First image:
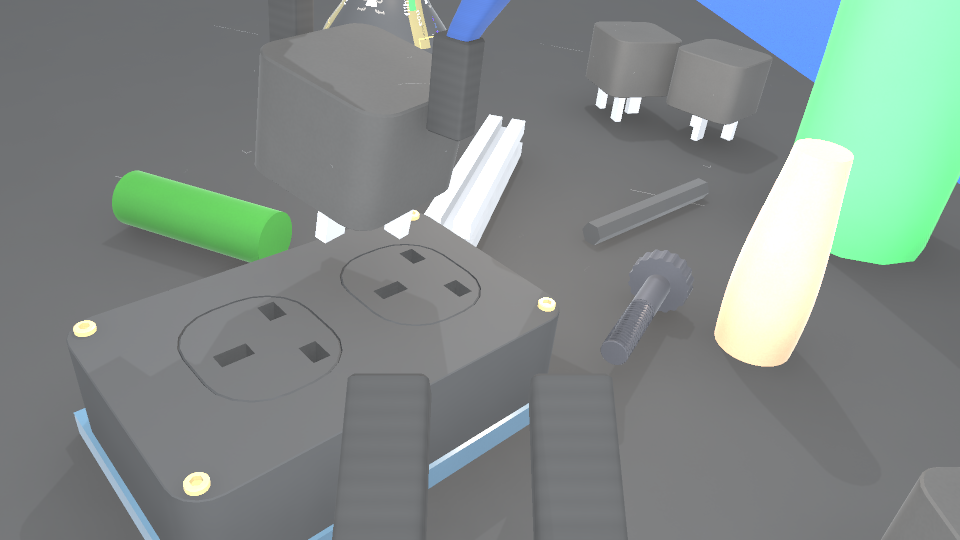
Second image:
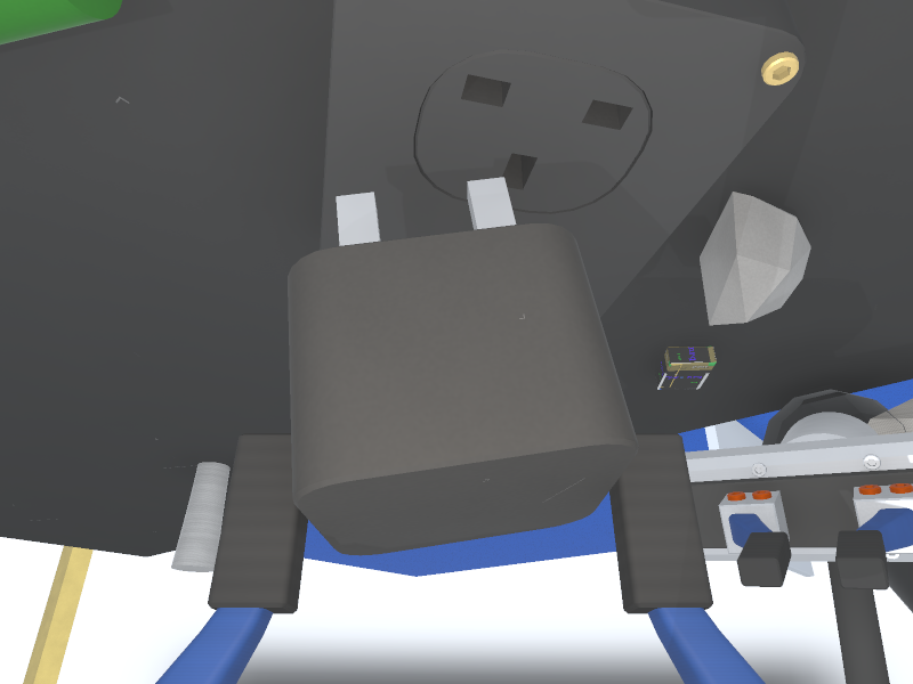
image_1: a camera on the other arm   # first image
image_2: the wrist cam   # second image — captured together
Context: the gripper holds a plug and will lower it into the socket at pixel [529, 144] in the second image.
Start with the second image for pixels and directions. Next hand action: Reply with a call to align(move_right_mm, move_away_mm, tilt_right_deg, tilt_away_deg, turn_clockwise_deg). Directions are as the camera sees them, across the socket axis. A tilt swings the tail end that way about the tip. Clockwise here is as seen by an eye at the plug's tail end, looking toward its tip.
align(19.5, -6.2, -9, 0, 13)
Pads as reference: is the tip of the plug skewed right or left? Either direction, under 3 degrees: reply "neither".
left
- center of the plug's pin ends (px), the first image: [347, 227]
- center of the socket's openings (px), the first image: [410, 281]
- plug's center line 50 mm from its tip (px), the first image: [369, 71]
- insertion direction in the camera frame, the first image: [-0.09, 0.83, 0.55]
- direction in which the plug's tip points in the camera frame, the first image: [-0.22, 0.77, 0.60]
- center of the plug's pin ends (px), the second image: [424, 228]
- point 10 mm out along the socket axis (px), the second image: [532, 185]
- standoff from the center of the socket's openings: 14.5 mm
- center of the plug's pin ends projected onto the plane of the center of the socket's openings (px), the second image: [426, 169]
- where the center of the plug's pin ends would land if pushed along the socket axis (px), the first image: [348, 267]
